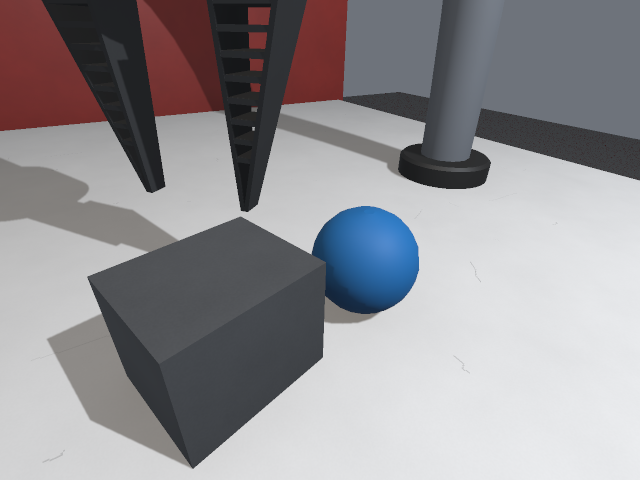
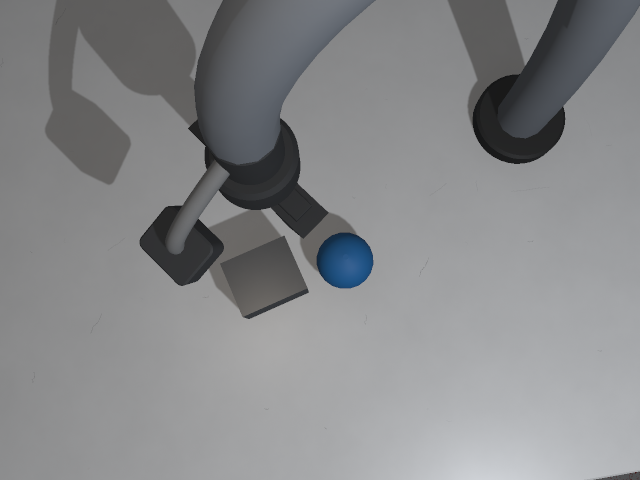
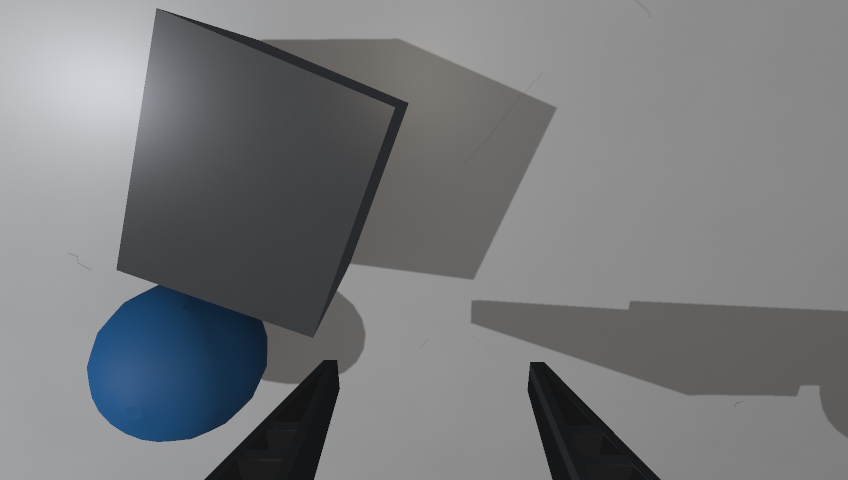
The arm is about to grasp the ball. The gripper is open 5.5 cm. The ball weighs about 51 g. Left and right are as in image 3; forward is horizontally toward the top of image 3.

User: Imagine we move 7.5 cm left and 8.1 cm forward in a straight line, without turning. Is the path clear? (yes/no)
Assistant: no
